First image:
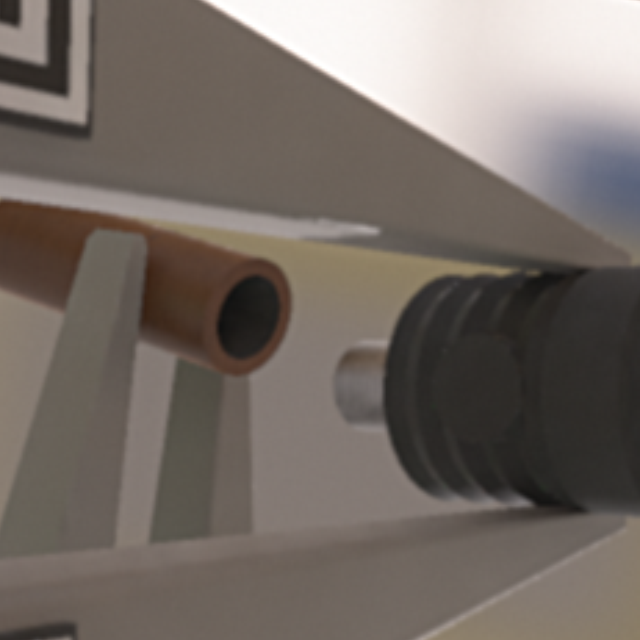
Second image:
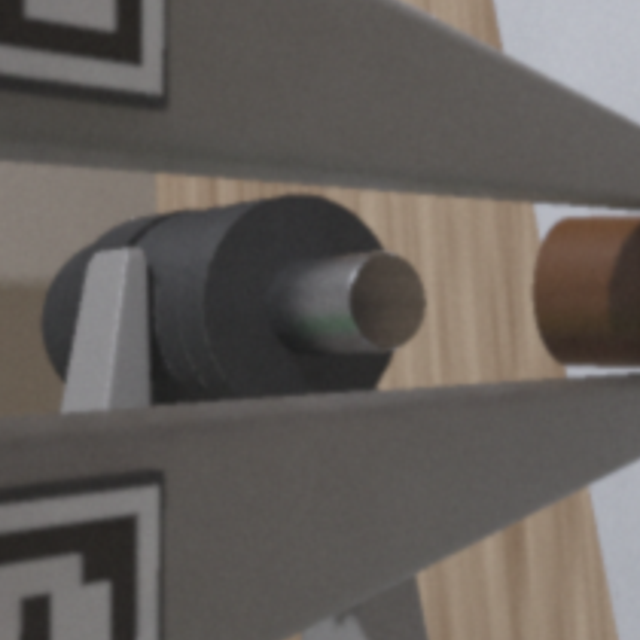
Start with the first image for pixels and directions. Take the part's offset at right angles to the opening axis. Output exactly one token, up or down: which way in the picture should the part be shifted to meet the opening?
up
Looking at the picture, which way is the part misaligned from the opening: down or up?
Down
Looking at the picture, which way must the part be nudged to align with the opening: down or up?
Up
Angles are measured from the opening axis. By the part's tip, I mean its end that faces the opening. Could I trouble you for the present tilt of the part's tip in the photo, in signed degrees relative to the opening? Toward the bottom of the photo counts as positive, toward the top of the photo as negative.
+14°
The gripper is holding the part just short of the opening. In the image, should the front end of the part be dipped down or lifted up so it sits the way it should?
up
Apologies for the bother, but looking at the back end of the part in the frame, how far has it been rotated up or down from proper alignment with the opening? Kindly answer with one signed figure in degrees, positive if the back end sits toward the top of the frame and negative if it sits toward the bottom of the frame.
+14°
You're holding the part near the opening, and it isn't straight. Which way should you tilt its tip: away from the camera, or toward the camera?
toward
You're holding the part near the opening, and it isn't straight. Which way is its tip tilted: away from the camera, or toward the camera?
away
